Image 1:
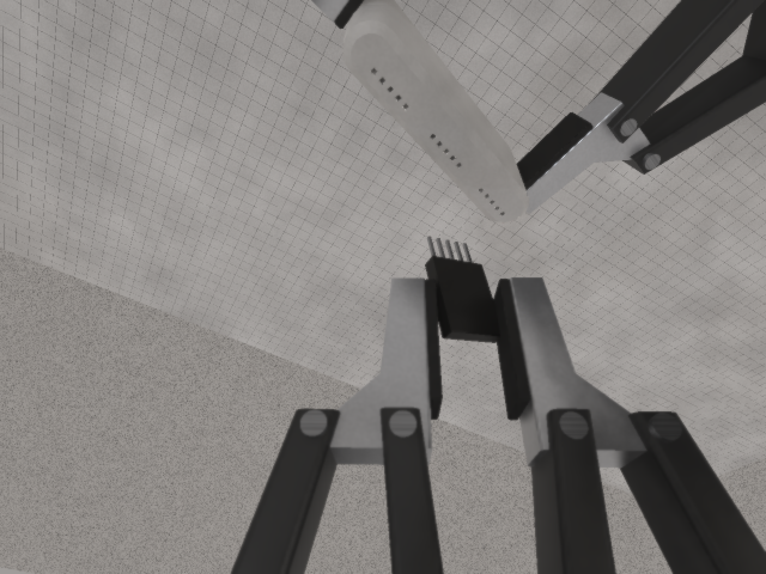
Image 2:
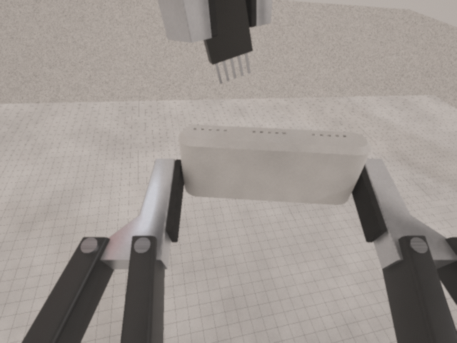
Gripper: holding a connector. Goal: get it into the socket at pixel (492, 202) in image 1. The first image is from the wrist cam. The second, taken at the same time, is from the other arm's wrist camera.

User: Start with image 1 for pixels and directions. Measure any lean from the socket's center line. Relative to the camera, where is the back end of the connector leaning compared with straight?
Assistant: Away from the camera
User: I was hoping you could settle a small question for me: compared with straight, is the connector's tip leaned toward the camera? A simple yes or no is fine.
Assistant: Yes
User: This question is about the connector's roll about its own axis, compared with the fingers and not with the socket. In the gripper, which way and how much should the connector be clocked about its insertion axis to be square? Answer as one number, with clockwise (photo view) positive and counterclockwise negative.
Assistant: -26°
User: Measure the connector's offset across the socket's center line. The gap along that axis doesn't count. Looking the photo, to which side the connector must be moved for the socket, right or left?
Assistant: Right
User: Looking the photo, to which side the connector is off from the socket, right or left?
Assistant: Left
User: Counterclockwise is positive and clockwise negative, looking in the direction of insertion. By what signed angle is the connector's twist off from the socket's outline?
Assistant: +24°
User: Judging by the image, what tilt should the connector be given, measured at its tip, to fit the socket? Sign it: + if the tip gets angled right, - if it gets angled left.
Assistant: 5°
